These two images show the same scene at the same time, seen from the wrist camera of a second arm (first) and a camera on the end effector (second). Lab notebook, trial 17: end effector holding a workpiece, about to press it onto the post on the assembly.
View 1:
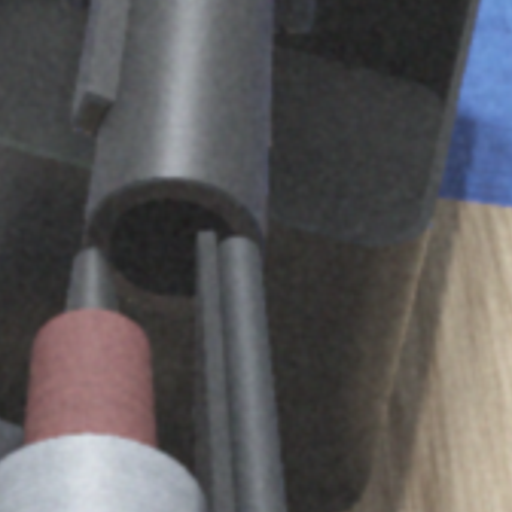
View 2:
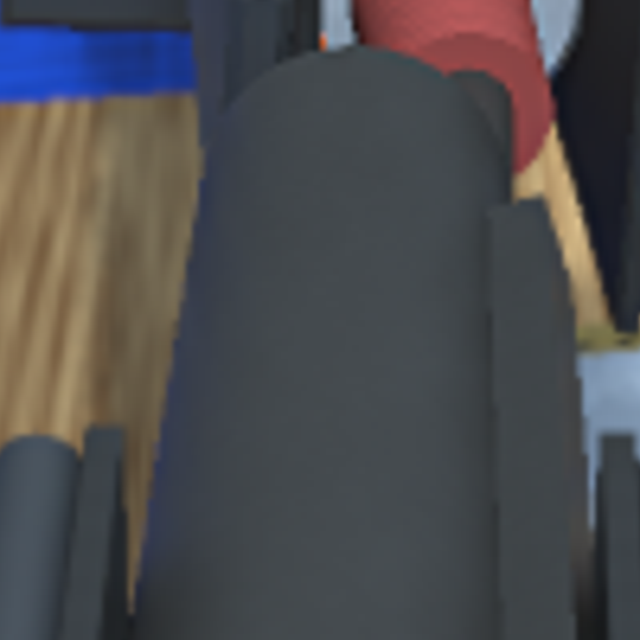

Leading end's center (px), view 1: [173, 249]
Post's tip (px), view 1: [92, 263]
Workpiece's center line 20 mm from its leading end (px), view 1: [189, 84]
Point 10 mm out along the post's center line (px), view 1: [94, 178]
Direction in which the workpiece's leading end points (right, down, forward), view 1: [-0.09, 0.50, -0.86]
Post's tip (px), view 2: [486, 198]
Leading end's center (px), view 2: [354, 189]
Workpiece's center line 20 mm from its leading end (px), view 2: [344, 379]
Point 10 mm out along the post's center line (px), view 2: [510, 297]
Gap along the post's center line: 0.9 mm
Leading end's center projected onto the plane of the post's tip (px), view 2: [353, 181]
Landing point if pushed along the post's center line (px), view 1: [173, 256]

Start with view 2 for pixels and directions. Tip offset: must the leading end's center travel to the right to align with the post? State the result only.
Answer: Yes

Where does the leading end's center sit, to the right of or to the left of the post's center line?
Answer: Left

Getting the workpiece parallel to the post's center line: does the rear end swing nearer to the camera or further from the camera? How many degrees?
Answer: 4° further

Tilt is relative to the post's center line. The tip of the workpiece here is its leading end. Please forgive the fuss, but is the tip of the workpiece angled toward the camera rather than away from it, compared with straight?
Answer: No

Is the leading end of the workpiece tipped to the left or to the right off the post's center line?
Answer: Right

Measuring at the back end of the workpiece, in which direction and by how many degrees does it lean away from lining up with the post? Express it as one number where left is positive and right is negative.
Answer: +5°

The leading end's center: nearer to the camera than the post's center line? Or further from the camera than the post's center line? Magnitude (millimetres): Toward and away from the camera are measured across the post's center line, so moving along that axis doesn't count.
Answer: 2.2 mm nearer

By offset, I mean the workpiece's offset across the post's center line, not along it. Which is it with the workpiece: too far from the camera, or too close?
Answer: Too close to the camera, 2.2 mm.
